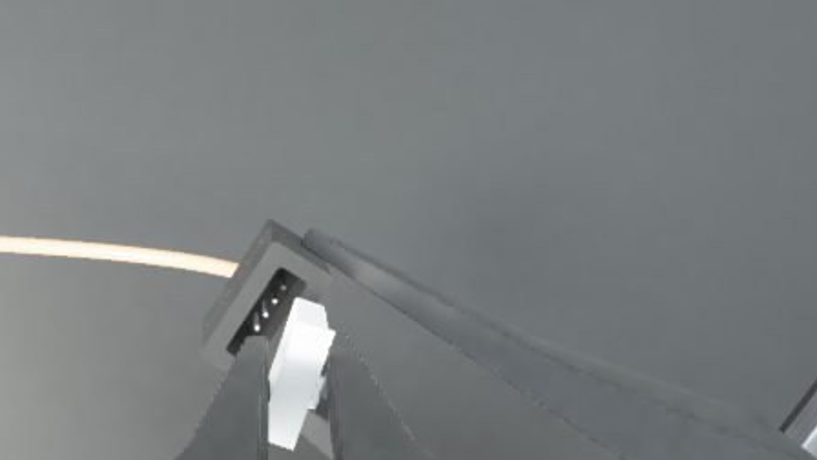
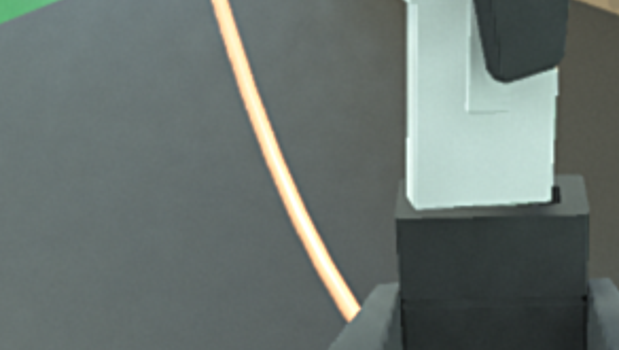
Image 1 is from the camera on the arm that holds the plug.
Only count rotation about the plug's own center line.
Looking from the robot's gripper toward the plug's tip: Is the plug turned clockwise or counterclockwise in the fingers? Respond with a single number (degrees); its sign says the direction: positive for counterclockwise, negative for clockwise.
-21

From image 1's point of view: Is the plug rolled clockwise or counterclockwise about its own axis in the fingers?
clockwise

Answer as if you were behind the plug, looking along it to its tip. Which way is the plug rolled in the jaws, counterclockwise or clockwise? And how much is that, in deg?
21° clockwise
